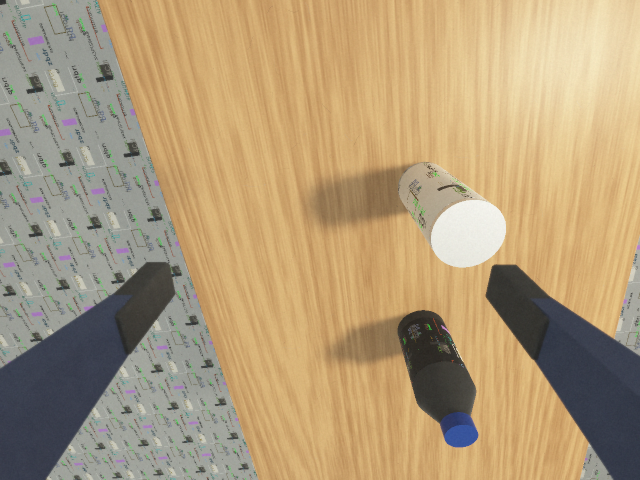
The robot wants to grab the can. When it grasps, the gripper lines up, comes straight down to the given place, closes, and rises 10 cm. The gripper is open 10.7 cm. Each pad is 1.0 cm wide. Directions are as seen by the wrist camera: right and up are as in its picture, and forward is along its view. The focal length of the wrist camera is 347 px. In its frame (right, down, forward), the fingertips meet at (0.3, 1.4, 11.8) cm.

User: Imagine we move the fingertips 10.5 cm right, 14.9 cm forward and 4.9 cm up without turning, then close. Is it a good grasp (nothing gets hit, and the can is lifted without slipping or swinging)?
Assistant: No

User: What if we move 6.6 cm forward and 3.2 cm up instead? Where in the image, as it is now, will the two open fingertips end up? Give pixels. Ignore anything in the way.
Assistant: (225, 204) and (427, 204)

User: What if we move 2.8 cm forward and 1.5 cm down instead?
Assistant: (201, 307) and (455, 310)

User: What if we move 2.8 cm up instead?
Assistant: (173, 198) and (487, 199)

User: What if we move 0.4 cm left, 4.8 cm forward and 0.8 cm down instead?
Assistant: (206, 284) and (429, 286)
